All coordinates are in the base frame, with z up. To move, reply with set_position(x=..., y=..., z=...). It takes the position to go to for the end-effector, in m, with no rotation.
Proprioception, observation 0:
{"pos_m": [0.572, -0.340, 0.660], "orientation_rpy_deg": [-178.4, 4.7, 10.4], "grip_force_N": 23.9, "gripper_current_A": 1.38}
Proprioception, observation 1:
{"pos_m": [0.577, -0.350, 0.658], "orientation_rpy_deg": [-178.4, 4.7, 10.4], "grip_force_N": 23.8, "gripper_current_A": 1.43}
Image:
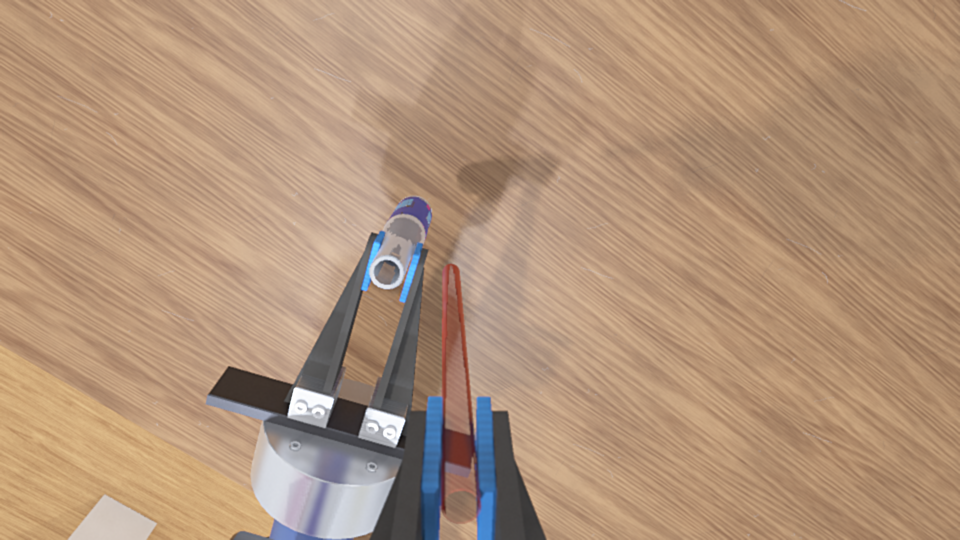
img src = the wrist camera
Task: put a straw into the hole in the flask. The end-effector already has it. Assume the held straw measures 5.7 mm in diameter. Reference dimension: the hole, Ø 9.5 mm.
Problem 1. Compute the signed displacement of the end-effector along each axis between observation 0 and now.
[0.005, -0.010, -0.002]

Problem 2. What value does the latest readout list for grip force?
23.8 N
